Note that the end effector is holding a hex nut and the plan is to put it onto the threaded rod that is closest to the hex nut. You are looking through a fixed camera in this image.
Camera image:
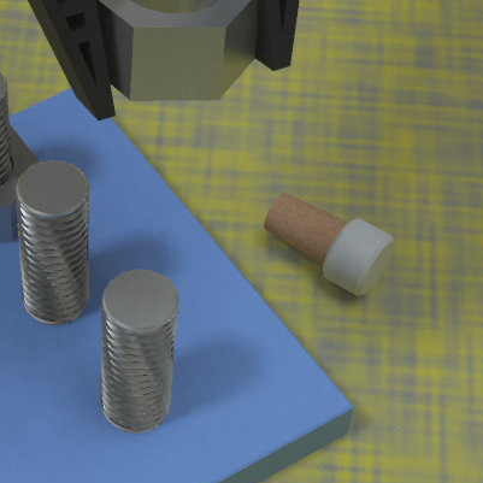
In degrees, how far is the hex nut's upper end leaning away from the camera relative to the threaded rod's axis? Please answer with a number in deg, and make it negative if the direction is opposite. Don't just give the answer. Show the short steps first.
If it were straight, the hex nut would be seen about 44° from end-on
It's seen about 60° from end-on
Its upper end leans 60 - 44 = 16° further from the camera, so its bottom points nearer to the camera
Final answer: 16
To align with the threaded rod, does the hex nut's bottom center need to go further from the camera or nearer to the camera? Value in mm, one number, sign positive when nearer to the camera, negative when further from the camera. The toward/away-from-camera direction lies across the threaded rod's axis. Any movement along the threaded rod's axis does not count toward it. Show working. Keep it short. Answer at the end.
Bottom at (168, 61), threaded rod at (140, 298)
Gap along the axis ≈ 61.5 mm
Pushed straight on, it lands at (154, 277)
Its miss has a component of 21.6 px further from the camera
Scale that way ≈ 3.96 px/mm
Offset = 21.6 / 3.96 = 5.5 mm
Final answer: 5.5
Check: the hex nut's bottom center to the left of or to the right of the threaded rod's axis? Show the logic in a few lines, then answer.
Bottom at (168, 61), threaded rod at (140, 298)
Gap along the axis ≈ 61.5 mm
Pushed straight on, it lands at (154, 277)
Its miss has a component of 13.3 px to the right
Scale that way ≈ 4.9 px/mm
Offset = 13.3 / 4.9 = 2.7 mm
Final answer: Right
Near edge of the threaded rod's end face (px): (138, 327)
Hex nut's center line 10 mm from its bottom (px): (172, 8)
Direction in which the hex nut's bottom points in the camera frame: [0.00, 0.71, 0.70]
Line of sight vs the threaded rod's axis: 36°
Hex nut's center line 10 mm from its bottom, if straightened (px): (171, 17)
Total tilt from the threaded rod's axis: 15°
